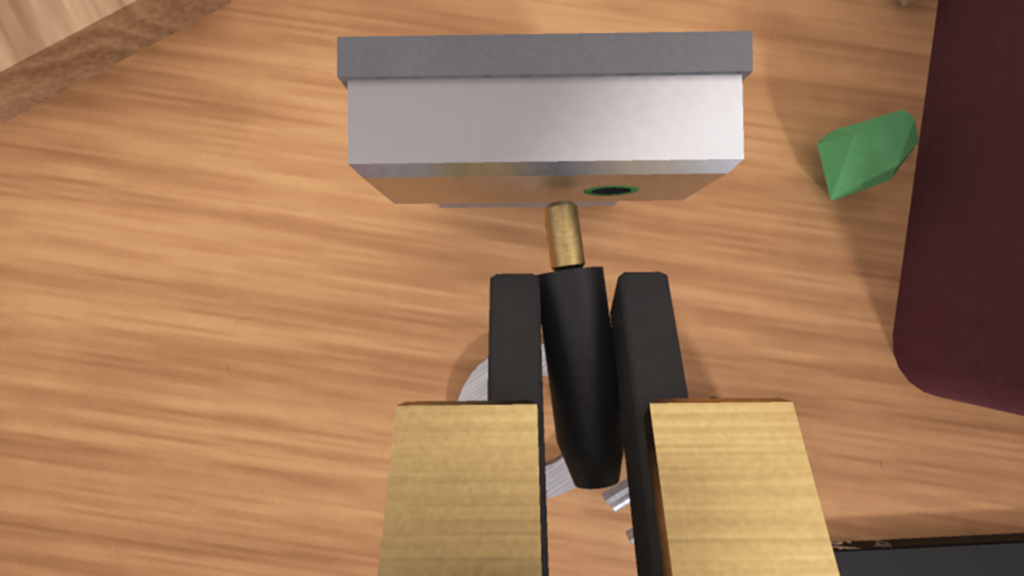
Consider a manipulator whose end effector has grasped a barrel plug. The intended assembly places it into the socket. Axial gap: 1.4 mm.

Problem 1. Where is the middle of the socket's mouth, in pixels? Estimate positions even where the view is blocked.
(610, 190)
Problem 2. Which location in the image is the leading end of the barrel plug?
(559, 203)
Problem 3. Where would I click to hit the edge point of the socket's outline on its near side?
(611, 186)
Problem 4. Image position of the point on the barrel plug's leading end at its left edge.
(547, 204)
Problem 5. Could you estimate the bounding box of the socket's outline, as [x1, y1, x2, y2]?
[590, 186, 631, 194]
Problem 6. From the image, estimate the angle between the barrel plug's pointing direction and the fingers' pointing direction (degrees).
31°
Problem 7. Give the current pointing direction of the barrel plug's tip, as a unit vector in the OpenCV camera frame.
[-0.13, -0.99, 0.04]
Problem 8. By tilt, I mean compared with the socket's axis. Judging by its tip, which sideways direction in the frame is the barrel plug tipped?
Left
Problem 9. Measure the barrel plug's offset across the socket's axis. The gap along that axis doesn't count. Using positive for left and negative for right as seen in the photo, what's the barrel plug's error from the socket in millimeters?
+8 mm
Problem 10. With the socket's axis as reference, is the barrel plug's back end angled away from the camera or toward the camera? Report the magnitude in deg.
0°
